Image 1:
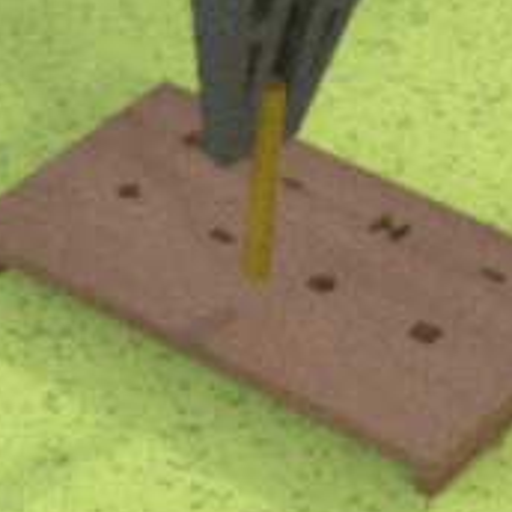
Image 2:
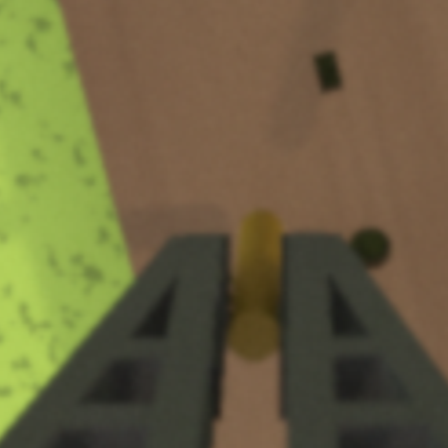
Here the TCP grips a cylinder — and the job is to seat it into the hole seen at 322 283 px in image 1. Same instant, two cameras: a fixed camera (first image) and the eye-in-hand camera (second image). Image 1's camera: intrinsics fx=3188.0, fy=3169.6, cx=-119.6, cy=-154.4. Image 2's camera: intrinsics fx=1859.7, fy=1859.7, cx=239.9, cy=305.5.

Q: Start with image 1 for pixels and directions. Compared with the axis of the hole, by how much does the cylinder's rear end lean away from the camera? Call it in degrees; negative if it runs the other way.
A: -0.1

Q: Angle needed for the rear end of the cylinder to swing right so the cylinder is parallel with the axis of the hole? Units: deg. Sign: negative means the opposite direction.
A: -1.0

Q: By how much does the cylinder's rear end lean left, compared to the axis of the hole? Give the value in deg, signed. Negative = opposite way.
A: -1.0

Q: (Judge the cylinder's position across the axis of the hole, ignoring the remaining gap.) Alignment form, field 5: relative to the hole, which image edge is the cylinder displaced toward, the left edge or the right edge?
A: Left edge

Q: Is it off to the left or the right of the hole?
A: left

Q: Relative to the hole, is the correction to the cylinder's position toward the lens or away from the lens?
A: Away from the lens

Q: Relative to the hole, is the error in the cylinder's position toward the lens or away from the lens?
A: Toward the lens
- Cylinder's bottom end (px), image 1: (256, 273)
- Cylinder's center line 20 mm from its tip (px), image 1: (264, 163)
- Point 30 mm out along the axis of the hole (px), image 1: (333, 118)
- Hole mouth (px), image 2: (369, 248)
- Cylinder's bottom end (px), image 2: (261, 230)
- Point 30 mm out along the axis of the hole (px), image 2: (379, 337)
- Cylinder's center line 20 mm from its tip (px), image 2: (257, 288)
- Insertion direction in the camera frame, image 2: [0.04, -0.28, 0.96]
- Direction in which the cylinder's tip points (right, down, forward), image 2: [0.03, -0.29, 0.96]
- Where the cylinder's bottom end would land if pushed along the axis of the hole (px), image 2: (262, 219)
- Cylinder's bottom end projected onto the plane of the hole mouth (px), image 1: (254, 298)
